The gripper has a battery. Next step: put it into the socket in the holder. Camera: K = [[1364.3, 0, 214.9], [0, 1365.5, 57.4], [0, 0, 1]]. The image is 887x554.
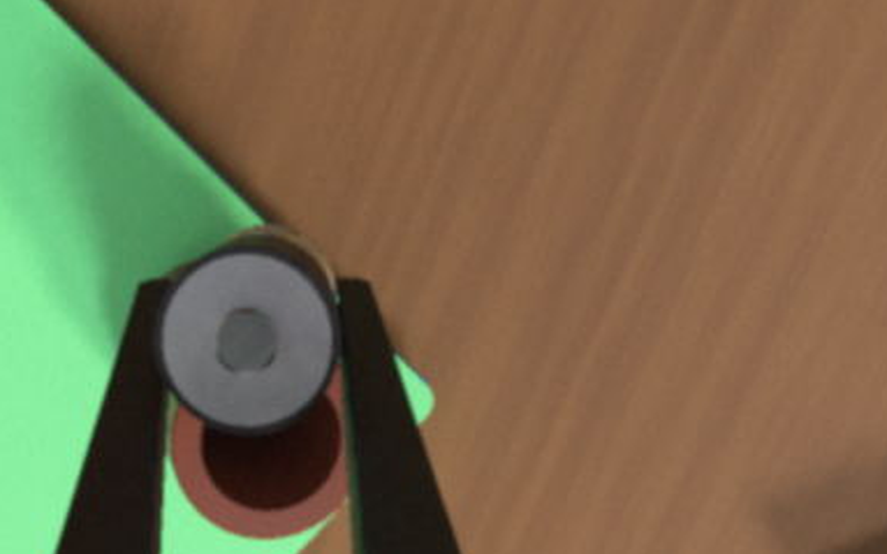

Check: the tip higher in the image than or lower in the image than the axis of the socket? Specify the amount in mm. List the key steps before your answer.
Tip at (270, 287), socket at (271, 440)
Gap along the axis ≈ 5.0 mm
Pushed straight in, it lands at (262, 279)
Its miss has a component of 161.6 px up in the image
Scale that way ≈ 8.54 px/mm
Offset = 161.6 / 8.54 = 18.9 mm
Final answer: higher, 18.9 mm
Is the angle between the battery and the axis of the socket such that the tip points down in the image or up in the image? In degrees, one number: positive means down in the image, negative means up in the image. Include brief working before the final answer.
Tip at (270, 287)
50 mm back along its center line: (246, 339)
If it were straight, that would be at (392, 417)
The difference has a component of 77.3 px up in the image
At about 13.04 px/mm, that's 77.3 / 13.04 = 5.9 mm
Its back end leans asin(5.9 / 50) = 7° that way, so its tip points down in the image
Final answer: 7
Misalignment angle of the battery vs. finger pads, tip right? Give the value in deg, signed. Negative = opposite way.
3
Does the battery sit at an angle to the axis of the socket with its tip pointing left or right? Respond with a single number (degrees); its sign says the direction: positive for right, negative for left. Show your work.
Tip at (270, 287)
50 mm back along its center line: (246, 339)
If it were straight, that would be at (392, 417)
The difference has a component of 141.6 px left
At about 12.85 px/mm, that's 141.6 / 12.85 = 11.0 mm
Its back end leans asin(11.0 / 50) = 13° that way, so its tip points right
Final answer: 13
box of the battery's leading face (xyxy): [207, 224, 333, 351]
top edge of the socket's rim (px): (271, 368)
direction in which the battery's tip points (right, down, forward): [0.08, 0.09, 0.99]
